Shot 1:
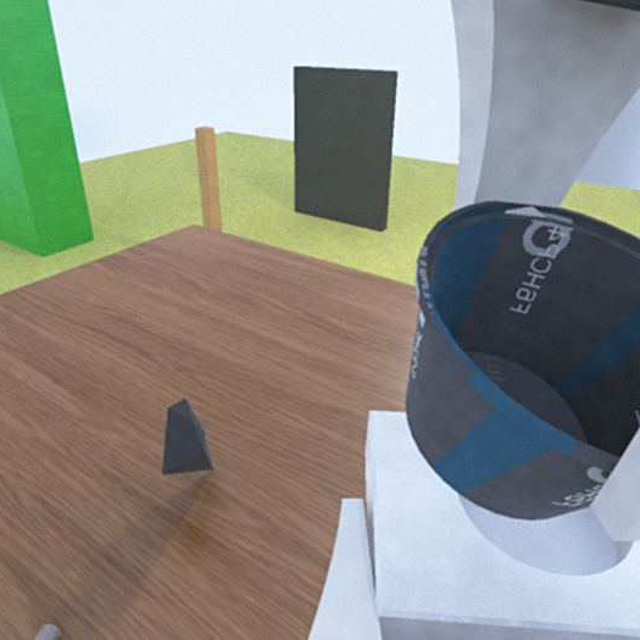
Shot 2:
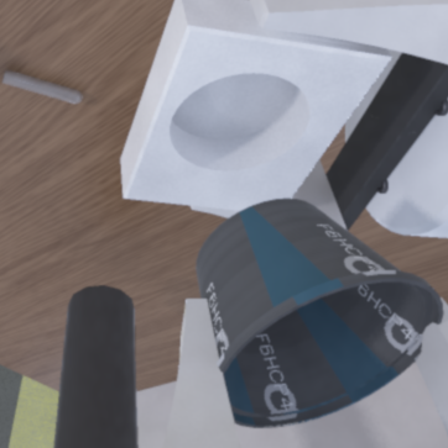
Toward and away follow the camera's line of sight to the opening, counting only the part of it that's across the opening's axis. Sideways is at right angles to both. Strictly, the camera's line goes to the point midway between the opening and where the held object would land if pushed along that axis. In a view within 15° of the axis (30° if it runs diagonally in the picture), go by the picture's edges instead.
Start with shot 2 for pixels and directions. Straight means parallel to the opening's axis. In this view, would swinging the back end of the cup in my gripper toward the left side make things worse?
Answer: No
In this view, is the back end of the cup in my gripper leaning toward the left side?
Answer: No
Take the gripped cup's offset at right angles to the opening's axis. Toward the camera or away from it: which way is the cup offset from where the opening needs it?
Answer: Away
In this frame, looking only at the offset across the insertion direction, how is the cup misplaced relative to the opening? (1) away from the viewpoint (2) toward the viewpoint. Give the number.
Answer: 1
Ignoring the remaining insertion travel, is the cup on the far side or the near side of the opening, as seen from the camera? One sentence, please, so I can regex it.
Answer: It is on the far side.
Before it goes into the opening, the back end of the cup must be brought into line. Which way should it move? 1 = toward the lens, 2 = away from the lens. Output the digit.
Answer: 2
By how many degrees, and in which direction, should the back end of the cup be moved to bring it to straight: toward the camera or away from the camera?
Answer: 5°, away from the camera
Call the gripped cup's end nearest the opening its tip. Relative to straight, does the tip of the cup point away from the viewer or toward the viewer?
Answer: away
